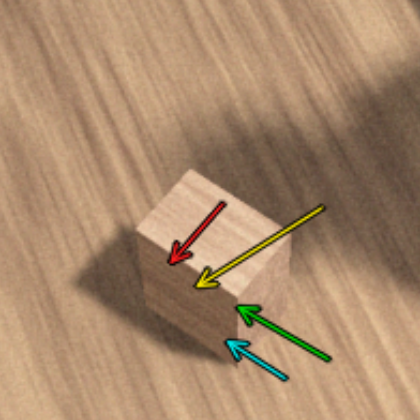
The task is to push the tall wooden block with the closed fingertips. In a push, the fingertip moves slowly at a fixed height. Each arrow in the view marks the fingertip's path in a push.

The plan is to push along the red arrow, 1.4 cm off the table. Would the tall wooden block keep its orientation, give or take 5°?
No.
